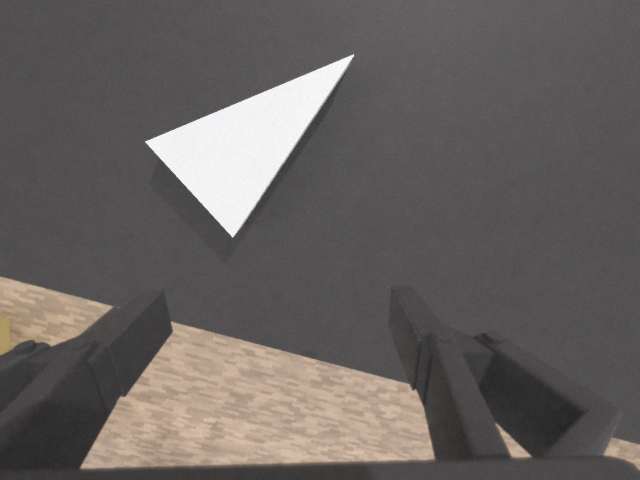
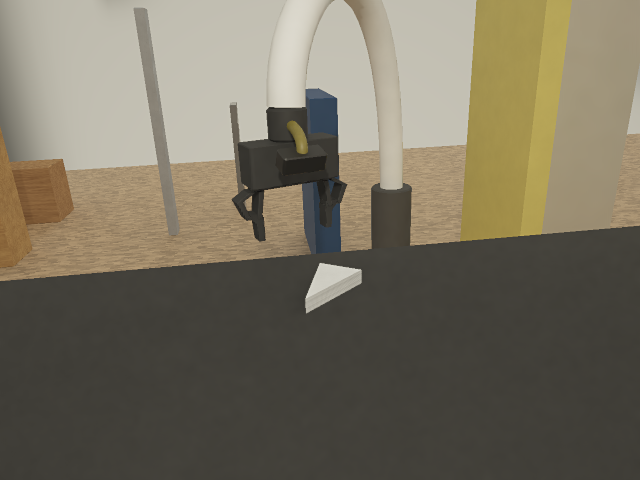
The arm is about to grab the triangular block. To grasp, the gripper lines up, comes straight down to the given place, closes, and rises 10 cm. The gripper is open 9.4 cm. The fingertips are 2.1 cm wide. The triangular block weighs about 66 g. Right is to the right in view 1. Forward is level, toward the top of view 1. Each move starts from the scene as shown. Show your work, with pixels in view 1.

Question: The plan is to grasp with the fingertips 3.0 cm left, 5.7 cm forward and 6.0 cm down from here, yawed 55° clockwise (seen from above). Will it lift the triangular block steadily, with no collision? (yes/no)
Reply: Open fingertips: (171, 82) and (285, 226)
Their height above the table: 1.1 cm
Way in: clear.
The fingers overlap it by 1.0 cm from their tips.
Width at the pads: 5.4 cm
Once gripped, the pads press on it about 15° from head-on.
Weight: about 66 g
Center of mass: (245, 149), 0.9 cm horizontally from the middle of where it's gripped
The pads can hold that.
Answer: yes

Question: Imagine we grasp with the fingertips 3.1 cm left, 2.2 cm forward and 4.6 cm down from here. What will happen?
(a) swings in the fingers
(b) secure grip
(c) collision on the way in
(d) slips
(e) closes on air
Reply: Open fingertips: (144, 229) and (315, 226)
Their height above the table: 2.5 cm
Way in: clear.
Between the pads: nothing. They close 0.4 cm short of it.
Answer: e

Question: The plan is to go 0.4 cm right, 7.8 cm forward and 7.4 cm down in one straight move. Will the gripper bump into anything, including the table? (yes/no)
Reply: Path of the gripper's tip: (279, 309) to (294, 121)
Height above the table: 7.1 cm to -0.3 cm
After 7.3 cm, a finger hits the triangular block at (203, 190).
Answer: yes

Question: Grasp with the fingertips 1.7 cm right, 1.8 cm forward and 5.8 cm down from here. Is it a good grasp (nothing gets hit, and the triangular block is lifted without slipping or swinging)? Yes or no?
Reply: Open fingertips: (238, 230) and (395, 227)
Their height above the table: 1.3 cm
Way in: a finger hits the triangular block at (235, 234).
Answer: No

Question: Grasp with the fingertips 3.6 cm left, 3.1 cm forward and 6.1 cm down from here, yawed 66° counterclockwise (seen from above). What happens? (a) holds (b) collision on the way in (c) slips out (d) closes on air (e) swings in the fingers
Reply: Open fingertips: (205, 271) and (254, 126)
Their height above the table: 1.0 cm
Way in: a finger hits the triangular block at (231, 115).
Answer: b

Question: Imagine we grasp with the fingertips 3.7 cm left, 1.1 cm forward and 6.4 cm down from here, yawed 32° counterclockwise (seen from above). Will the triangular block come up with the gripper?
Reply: Open fingertips: (174, 273) and (294, 196)
Their height above the table: 0.7 cm
Way in: clear.
The fingers overlap it by 1.4 cm from their tips.
They only catch its edge, so the first finger pushes it aside.
Answer: No

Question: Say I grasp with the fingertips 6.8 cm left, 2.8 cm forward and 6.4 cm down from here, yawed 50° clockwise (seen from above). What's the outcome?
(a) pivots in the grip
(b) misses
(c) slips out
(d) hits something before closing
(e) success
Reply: Open fingertips: (110, 147) and (234, 264)
Their height above the table: 0.7 cm
Way in: clear.
Between the pads: nothing. They close 0.8 cm to the side of it.
Answer: b
